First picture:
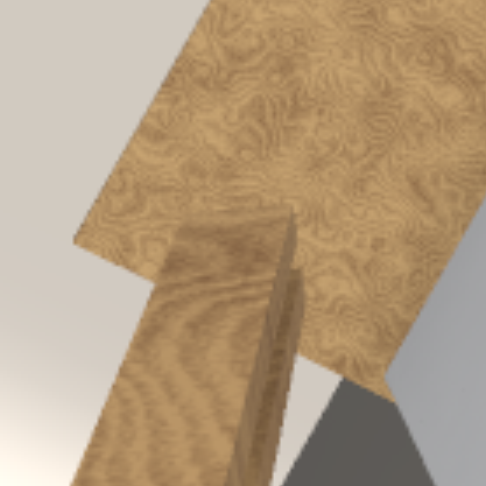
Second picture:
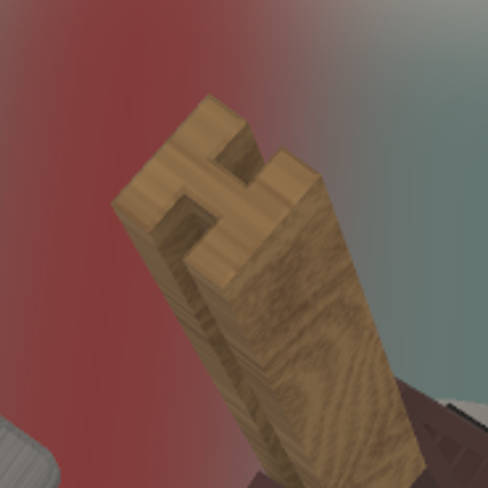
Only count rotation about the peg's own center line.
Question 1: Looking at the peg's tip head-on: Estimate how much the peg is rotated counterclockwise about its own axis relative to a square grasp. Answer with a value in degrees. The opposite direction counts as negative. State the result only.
-4.3
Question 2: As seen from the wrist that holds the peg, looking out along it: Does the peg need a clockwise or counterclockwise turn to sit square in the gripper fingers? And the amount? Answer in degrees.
Clockwise, 4.3 degrees
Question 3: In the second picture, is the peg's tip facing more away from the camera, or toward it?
Toward
